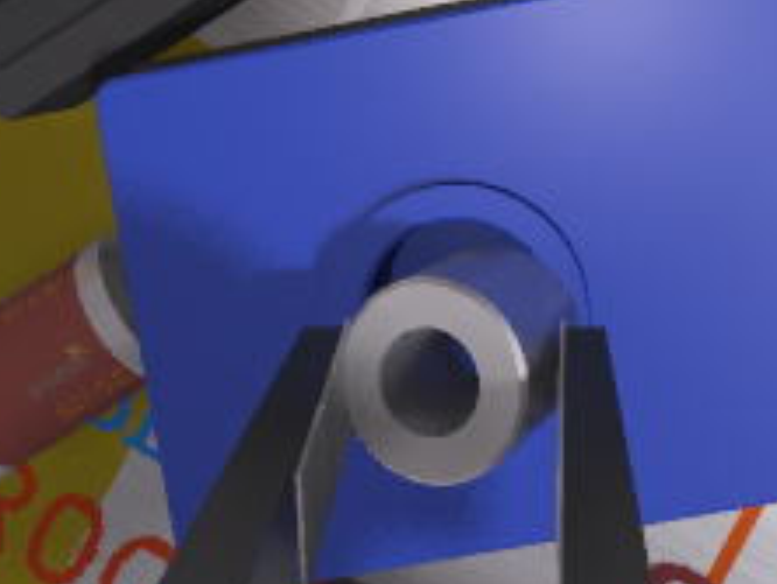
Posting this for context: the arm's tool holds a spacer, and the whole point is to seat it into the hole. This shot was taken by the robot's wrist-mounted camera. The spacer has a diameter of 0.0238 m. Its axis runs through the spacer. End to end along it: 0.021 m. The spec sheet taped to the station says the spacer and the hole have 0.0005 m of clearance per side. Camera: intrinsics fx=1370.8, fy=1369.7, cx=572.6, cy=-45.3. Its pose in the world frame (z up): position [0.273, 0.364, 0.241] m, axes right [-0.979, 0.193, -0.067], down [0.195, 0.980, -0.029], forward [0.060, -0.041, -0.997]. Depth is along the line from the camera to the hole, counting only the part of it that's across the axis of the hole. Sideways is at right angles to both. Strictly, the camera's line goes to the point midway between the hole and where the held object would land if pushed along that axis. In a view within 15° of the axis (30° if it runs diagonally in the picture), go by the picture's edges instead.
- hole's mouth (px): (456, 316)
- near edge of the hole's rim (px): (502, 235)
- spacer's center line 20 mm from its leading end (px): (433, 378)
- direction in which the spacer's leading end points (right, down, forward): [0.31, 0.03, 0.95]
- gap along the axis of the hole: 3 mm
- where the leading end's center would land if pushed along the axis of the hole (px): (499, 332)
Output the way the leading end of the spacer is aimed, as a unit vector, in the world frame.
[-0.24, 0.05, -0.97]
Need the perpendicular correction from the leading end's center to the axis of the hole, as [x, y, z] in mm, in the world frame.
[5.2, -3.0, 0.0]
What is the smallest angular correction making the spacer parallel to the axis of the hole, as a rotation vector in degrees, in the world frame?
[-3, -14, 0]
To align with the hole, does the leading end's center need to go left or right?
left
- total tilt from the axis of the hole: 14°
